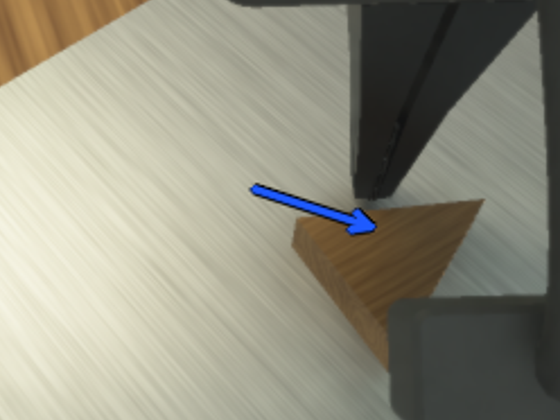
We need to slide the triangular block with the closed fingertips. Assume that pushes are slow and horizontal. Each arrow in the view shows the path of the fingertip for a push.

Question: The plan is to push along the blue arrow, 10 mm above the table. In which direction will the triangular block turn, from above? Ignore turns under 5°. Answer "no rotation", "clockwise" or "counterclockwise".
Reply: no rotation
